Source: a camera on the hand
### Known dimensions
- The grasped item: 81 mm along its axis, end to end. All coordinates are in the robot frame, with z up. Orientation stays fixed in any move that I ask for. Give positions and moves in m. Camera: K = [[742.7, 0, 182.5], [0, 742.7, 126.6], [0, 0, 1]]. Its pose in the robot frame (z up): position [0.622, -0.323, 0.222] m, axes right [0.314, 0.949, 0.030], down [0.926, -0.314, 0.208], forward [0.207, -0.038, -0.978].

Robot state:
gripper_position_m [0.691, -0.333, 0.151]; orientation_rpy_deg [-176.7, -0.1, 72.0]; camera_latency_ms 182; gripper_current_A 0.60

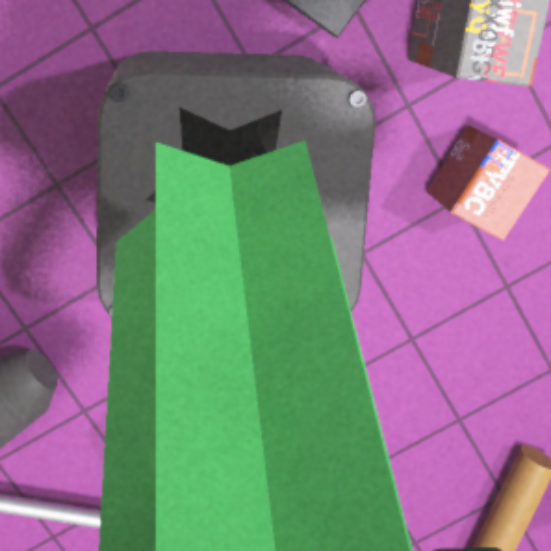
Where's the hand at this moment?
[0.691, -0.333, 0.151]
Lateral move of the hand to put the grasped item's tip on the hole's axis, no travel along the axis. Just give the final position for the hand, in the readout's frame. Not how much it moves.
[0.700, -0.331, 0.151]
